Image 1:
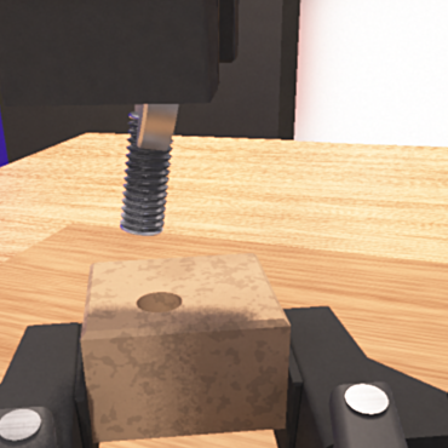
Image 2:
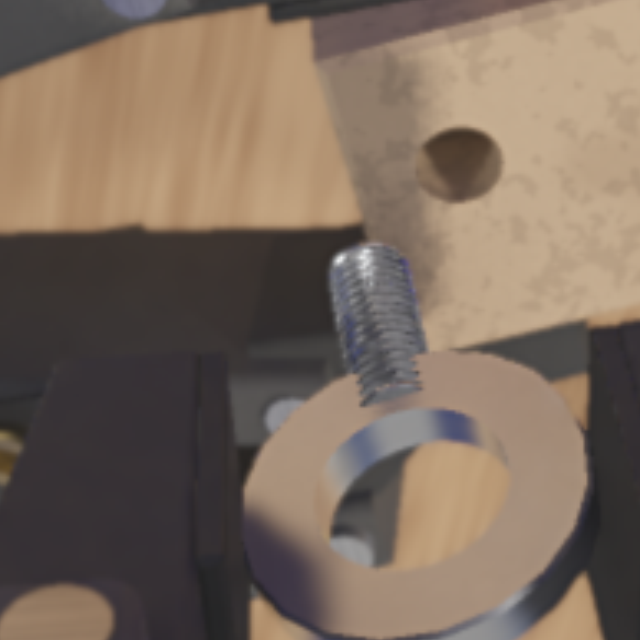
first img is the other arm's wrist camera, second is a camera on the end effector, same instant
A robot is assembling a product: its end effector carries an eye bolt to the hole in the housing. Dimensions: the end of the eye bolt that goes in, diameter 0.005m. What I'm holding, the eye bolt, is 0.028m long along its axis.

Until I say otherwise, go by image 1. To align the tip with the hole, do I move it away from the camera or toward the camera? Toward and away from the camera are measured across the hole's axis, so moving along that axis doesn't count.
away
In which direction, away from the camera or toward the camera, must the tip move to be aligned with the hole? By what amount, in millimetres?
6.5 mm away
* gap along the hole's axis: 12.1 mm
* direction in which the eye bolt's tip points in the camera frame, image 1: [-0.12, 0.90, 0.42]
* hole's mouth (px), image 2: [459, 165]
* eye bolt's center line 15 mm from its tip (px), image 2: [407, 454]
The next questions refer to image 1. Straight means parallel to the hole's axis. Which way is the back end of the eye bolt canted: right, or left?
It's canted right.
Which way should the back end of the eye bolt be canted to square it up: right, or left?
It should be canted left.
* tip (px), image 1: [141, 229]
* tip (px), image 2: [369, 271]
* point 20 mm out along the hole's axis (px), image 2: [494, 344]
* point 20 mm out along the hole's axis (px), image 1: [150, 143]
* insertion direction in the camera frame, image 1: [0.03, 0.88, 0.48]
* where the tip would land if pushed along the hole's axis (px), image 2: [358, 168]
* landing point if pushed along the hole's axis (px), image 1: [148, 326]
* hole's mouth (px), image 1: [159, 301]
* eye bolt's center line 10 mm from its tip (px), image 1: [150, 136]
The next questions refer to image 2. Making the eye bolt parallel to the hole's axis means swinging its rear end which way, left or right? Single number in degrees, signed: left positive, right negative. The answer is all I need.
4
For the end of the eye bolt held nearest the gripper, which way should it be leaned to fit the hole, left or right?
left
